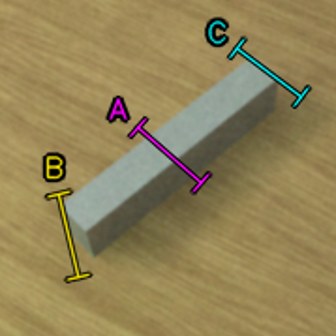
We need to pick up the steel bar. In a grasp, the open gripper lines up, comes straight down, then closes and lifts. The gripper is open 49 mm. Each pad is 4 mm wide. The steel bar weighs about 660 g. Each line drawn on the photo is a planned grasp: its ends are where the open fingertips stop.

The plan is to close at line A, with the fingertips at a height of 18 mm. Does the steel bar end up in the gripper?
Yes.
